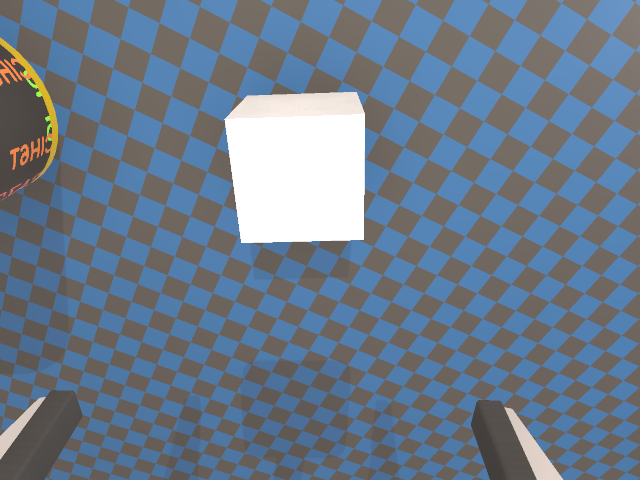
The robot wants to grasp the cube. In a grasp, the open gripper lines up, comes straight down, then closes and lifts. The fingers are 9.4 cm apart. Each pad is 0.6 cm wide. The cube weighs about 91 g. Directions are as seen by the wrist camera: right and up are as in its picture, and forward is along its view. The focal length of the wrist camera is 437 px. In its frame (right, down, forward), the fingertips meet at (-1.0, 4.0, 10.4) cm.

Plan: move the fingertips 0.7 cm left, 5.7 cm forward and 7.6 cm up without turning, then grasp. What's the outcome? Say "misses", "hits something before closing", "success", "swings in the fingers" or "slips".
success

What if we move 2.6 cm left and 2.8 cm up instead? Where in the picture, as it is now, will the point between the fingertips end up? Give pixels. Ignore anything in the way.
(169, 292)

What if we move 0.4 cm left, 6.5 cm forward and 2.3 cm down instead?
(283, 401)

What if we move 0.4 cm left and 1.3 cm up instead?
(260, 354)

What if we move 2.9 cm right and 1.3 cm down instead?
(396, 461)

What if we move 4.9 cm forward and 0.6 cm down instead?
(290, 370)

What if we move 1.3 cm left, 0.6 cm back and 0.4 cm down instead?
(217, 435)

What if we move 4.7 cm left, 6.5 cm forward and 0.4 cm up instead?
(170, 332)
